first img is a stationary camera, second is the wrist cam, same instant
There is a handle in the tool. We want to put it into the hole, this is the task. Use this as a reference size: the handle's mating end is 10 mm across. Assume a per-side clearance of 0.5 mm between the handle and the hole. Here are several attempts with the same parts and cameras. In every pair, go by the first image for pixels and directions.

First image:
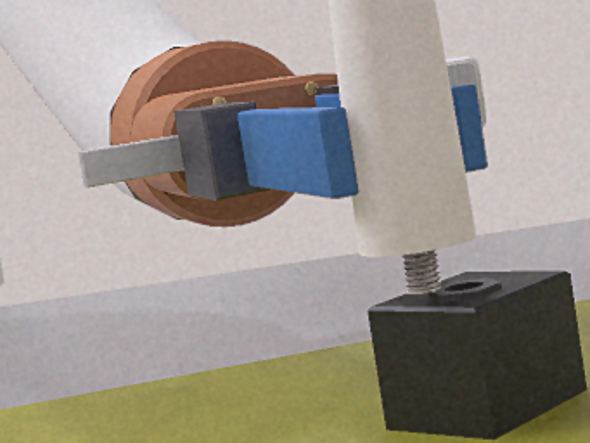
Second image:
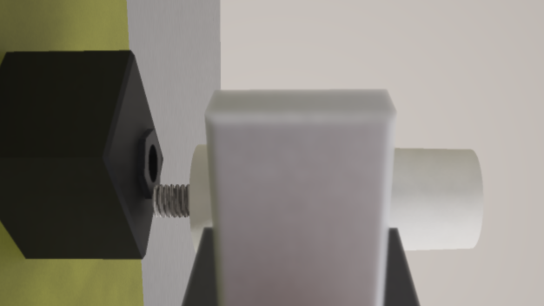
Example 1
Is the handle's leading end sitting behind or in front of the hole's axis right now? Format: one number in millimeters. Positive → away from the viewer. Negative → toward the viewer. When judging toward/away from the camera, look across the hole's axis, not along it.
-0.4

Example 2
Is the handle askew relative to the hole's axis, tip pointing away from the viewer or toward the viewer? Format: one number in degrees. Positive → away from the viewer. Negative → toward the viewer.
-1

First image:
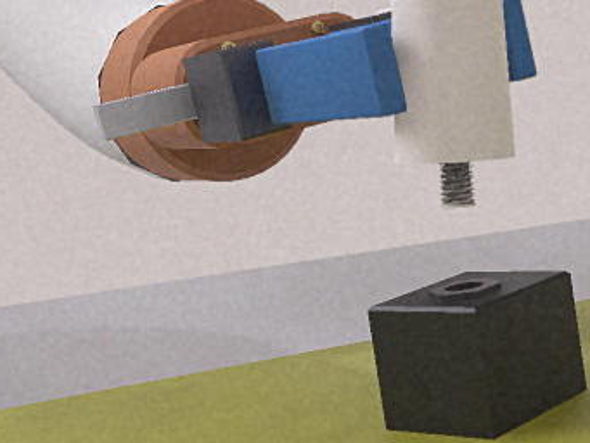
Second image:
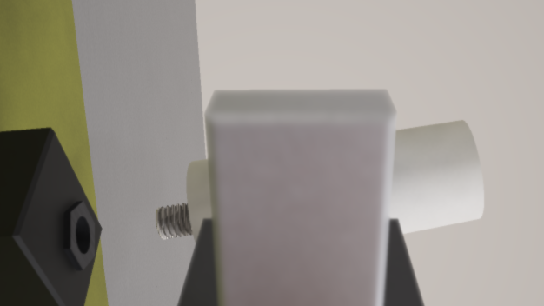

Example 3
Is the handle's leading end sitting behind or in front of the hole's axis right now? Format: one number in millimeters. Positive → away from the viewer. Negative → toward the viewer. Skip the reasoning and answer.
-2.4

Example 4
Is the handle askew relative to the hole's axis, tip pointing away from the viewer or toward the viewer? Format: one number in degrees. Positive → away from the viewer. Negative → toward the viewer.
-2

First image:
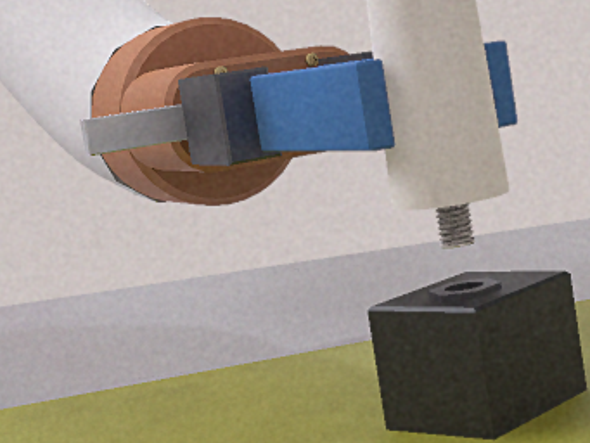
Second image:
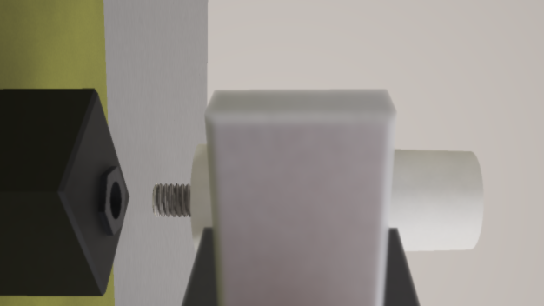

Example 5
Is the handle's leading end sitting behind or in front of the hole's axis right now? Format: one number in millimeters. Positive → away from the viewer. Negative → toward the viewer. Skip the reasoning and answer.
0.0

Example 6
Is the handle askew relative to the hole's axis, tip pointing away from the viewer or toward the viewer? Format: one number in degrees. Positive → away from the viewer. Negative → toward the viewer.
0

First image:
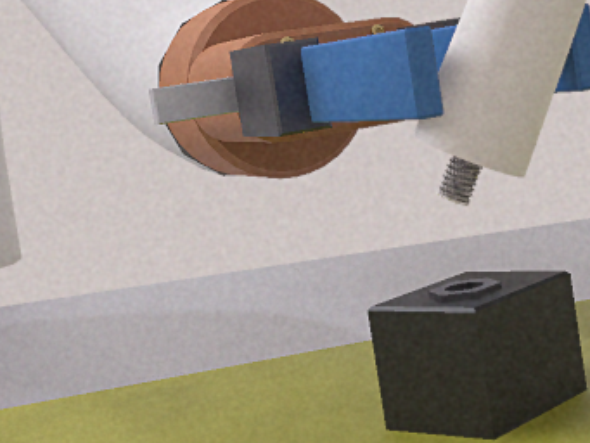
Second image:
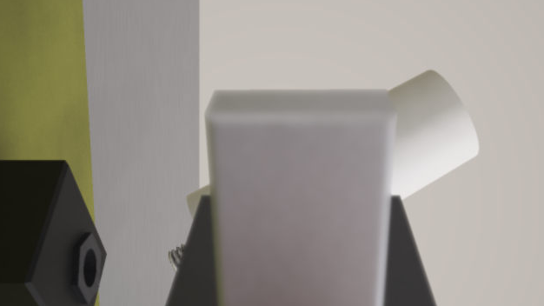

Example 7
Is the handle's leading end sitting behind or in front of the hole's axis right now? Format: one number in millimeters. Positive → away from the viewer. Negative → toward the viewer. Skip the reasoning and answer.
-1.5

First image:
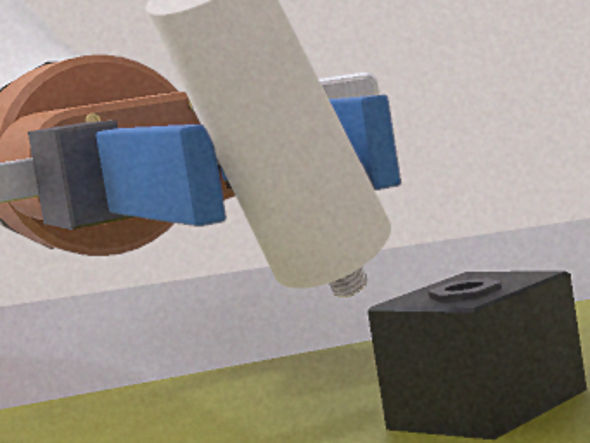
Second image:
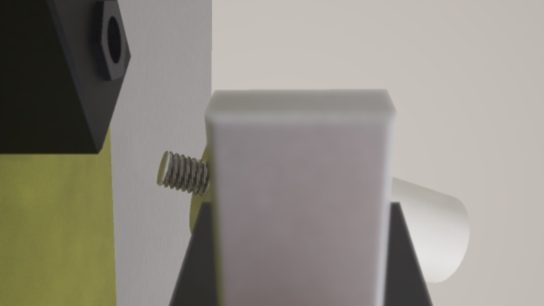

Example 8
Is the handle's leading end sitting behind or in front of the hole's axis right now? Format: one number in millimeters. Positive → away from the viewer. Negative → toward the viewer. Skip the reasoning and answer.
-15.6

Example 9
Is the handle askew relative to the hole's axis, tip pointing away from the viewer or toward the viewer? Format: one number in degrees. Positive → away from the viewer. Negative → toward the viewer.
+22
